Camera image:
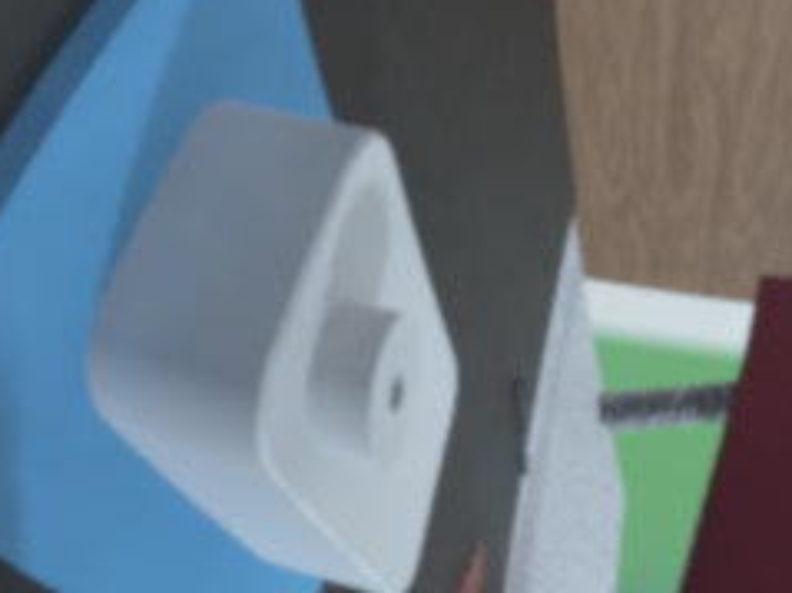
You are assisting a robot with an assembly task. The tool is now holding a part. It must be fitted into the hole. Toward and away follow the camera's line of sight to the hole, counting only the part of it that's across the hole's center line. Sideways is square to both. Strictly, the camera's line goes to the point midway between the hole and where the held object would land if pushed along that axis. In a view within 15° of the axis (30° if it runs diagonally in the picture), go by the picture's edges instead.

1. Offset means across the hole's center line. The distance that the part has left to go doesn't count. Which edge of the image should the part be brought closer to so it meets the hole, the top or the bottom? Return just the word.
bottom
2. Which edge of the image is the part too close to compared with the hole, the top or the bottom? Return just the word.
top
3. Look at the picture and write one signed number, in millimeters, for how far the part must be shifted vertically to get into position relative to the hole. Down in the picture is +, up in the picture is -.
+2.3 mm
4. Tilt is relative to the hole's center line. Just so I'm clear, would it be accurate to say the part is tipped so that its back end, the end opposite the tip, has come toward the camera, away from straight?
Yes
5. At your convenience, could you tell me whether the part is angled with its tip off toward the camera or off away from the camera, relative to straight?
Away
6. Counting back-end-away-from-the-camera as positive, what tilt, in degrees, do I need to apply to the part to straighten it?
12 degrees
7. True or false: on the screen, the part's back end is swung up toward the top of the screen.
True
